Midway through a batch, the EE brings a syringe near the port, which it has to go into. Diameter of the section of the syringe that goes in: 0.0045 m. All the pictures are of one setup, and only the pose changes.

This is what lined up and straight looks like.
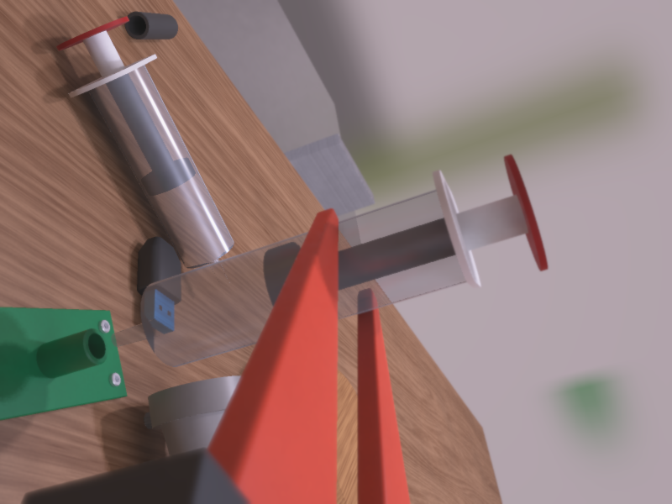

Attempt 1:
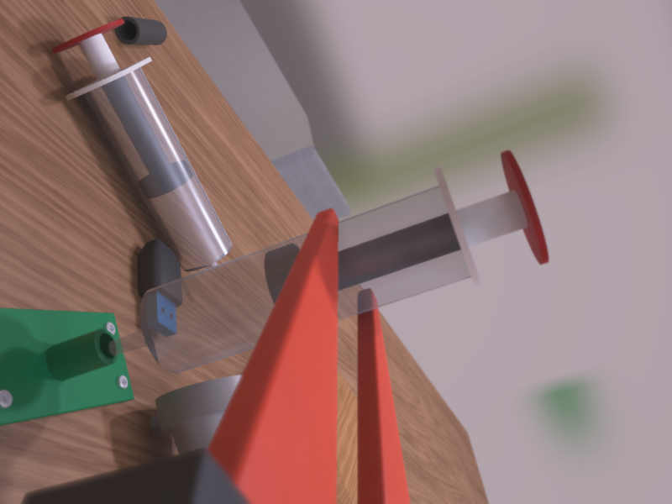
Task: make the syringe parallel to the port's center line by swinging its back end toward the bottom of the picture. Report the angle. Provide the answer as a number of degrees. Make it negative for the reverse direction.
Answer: 0
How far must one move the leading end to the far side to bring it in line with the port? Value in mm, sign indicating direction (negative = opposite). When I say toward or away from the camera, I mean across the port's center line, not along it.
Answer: 1
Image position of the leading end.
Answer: (113, 348)
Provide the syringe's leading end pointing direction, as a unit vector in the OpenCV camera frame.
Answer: [-0.93, 0.32, 0.20]

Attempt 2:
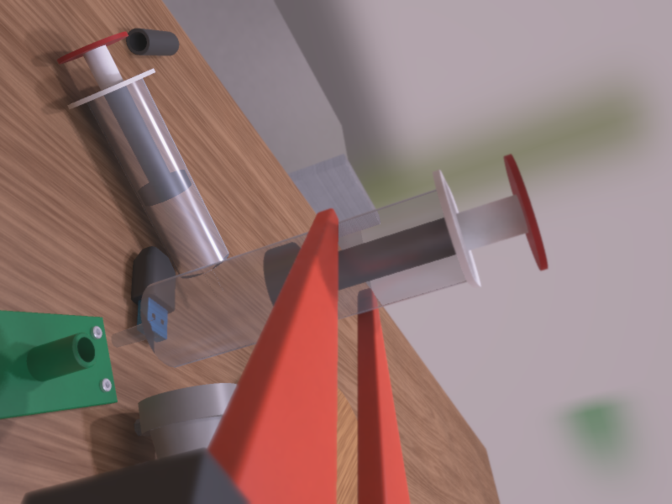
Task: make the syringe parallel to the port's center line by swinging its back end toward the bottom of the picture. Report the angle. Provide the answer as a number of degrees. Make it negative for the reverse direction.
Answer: 0
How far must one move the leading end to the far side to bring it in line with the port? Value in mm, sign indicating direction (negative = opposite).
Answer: 2
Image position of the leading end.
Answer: (115, 340)
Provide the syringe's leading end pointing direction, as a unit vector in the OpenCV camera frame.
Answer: [-0.93, 0.29, 0.24]

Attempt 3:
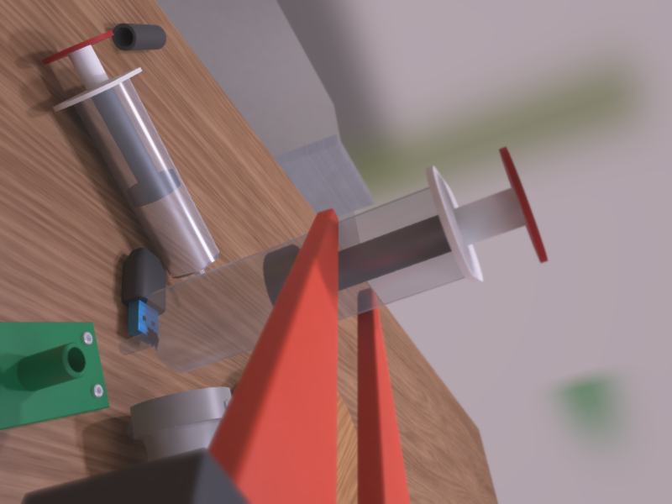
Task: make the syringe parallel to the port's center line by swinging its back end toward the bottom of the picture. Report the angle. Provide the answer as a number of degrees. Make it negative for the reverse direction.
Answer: 2
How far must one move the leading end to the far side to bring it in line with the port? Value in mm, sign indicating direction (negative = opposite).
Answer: -1
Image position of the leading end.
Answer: (123, 348)
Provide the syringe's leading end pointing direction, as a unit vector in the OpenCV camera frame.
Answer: [-0.91, 0.33, 0.27]

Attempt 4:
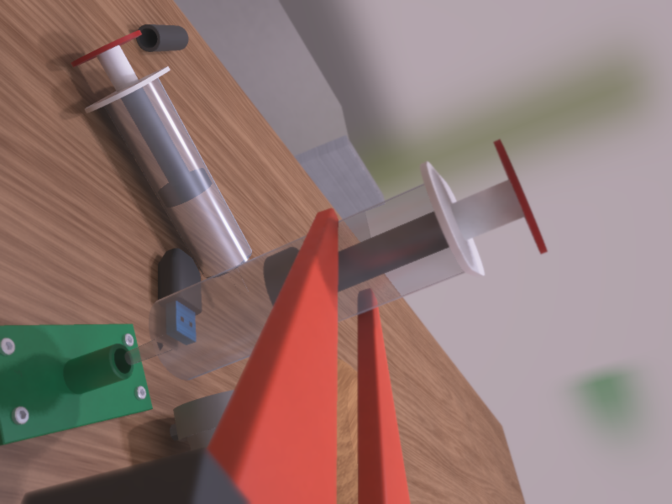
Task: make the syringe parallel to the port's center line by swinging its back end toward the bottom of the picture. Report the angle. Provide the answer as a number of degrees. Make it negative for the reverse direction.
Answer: 3
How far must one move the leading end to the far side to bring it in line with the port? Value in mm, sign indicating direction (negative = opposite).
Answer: -1
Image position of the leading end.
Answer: (129, 358)
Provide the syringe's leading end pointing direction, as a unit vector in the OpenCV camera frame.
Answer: [-0.88, 0.37, 0.28]

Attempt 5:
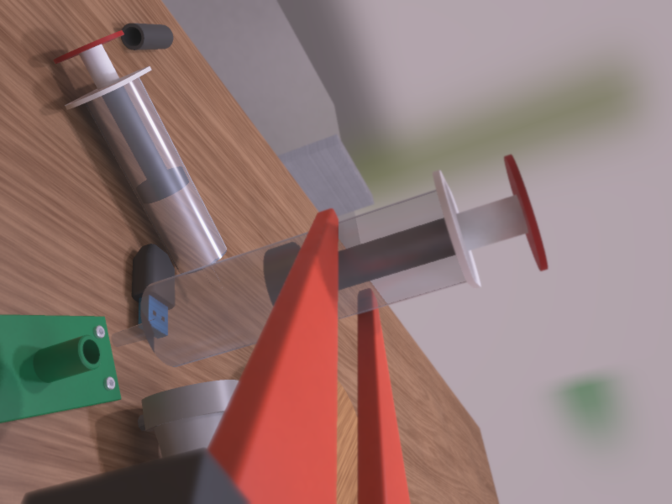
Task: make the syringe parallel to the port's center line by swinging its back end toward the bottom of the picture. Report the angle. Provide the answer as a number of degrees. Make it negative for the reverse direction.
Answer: 0
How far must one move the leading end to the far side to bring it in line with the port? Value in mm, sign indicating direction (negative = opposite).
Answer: 5
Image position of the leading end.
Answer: (115, 340)
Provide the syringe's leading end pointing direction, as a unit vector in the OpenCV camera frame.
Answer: [-0.93, 0.29, 0.24]

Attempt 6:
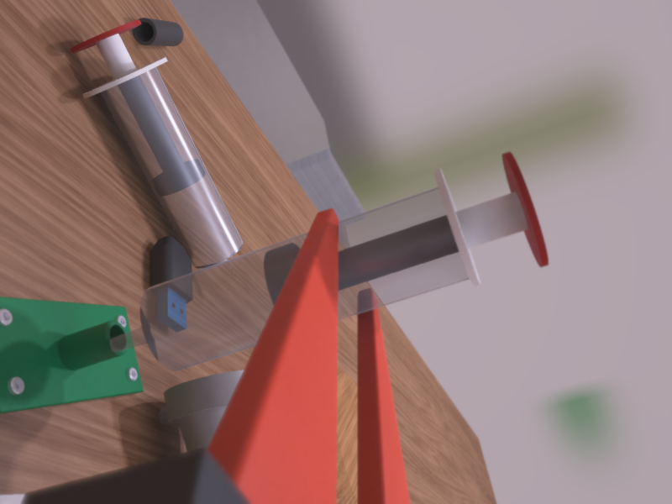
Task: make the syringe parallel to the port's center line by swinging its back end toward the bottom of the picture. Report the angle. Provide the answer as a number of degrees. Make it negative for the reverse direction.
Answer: 0
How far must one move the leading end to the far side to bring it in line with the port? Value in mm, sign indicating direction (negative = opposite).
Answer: 5
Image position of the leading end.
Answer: (114, 345)
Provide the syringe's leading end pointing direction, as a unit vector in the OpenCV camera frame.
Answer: [-0.93, 0.31, 0.21]
